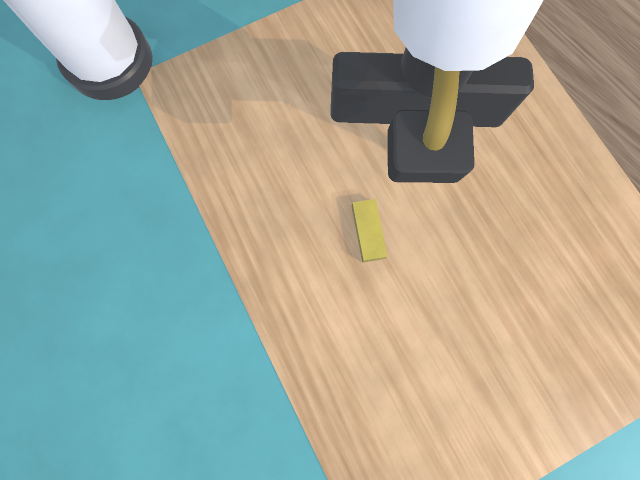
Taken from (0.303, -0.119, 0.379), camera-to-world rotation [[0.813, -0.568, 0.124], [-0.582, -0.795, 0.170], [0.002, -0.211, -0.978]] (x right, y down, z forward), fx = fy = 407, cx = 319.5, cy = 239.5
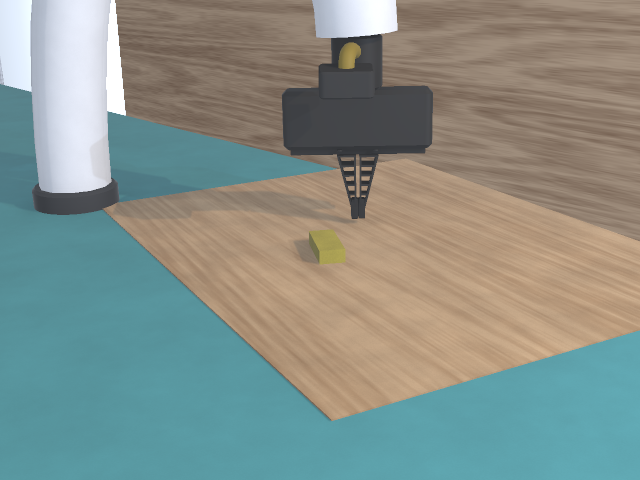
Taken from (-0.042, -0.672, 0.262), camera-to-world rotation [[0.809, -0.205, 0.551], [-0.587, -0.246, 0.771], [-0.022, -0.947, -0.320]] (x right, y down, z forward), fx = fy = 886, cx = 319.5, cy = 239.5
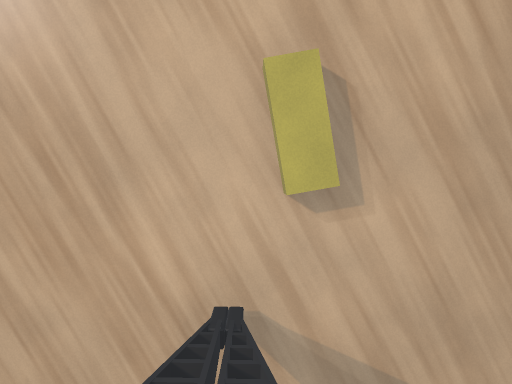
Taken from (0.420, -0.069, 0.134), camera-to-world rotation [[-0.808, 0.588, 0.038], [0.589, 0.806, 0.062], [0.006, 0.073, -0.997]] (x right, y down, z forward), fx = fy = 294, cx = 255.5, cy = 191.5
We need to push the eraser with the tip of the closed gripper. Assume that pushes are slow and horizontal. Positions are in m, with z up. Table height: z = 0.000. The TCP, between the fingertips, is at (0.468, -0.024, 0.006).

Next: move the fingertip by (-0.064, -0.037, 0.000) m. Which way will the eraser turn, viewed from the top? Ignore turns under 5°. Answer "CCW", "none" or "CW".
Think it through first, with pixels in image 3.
The push goes from (228, 315) to (295, 164).
In image 3, it goes mostly up.
The center of mass is at (300, 125).
The push's line passes right of the center of mass.
Pushing up, right of the center of mass, turns it counterclockwise.
Answer: CCW

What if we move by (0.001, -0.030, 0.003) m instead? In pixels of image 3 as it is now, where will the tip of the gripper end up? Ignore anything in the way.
(184, 265)
